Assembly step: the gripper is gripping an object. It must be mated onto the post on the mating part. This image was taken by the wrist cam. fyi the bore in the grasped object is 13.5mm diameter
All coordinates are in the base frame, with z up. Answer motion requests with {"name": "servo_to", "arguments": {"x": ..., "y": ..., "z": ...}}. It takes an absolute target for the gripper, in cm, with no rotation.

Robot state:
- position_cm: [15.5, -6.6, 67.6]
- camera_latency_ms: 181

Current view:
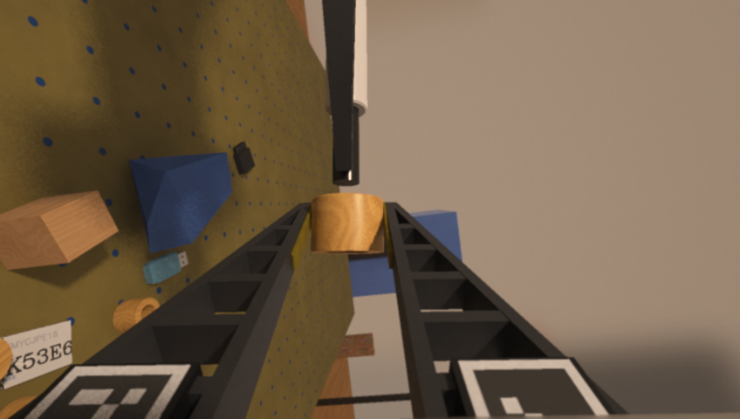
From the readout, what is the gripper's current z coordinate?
67.6
